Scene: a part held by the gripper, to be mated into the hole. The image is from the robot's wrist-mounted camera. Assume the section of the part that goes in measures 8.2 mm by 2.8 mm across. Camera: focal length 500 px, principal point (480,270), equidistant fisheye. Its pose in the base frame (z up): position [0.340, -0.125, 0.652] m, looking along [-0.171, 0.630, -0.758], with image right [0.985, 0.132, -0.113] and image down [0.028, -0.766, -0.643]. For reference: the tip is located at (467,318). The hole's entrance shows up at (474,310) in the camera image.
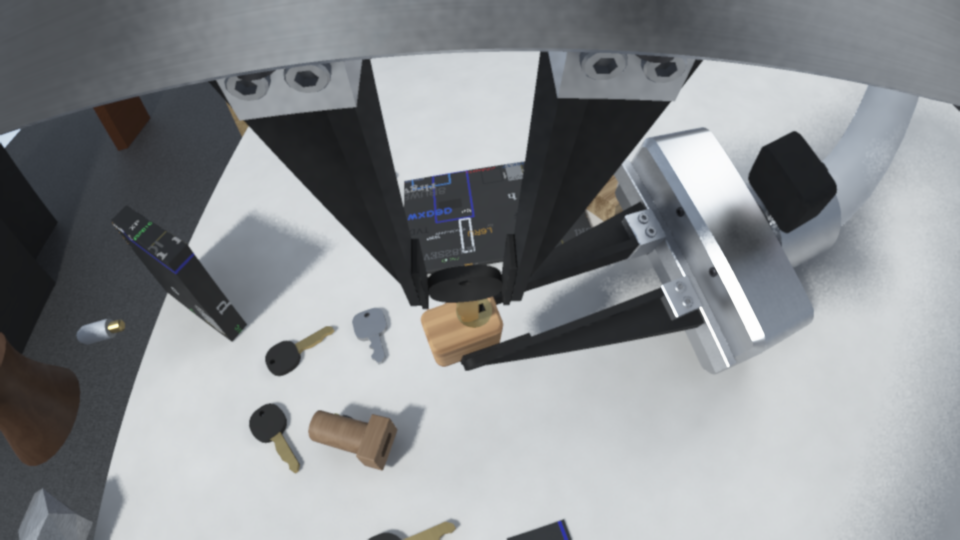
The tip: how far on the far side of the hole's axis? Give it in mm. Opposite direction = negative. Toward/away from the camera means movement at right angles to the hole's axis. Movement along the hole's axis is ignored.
-3.7
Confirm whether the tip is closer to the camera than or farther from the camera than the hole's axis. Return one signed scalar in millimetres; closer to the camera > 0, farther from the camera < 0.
3.7
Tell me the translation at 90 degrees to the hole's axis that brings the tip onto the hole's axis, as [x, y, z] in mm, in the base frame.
[2.2, 4.0, 0.9]
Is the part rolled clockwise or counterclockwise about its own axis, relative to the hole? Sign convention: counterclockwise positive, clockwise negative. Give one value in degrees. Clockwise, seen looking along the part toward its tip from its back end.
-14.7
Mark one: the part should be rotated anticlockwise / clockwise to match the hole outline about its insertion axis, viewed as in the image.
anticlockwise
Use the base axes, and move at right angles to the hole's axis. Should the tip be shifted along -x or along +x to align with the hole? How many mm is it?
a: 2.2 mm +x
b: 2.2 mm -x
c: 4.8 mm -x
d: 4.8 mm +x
a
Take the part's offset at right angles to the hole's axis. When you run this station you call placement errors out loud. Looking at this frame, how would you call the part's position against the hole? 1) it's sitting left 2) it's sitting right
1
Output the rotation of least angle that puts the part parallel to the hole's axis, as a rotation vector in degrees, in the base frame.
[0, 0, 0]
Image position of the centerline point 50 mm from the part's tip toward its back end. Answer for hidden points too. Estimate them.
(464,271)
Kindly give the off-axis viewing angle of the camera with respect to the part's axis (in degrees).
16.0°
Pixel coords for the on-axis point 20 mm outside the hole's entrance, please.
(473,293)
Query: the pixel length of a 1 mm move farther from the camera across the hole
2.4
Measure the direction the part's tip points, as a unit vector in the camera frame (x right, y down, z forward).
[-0.01, 0.37, 0.93]
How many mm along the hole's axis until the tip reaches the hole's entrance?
1.9 mm
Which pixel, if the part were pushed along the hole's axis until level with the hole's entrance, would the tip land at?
(467,319)
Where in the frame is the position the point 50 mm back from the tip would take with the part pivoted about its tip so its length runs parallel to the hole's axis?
(464,270)
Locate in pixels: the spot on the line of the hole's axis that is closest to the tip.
(474,309)
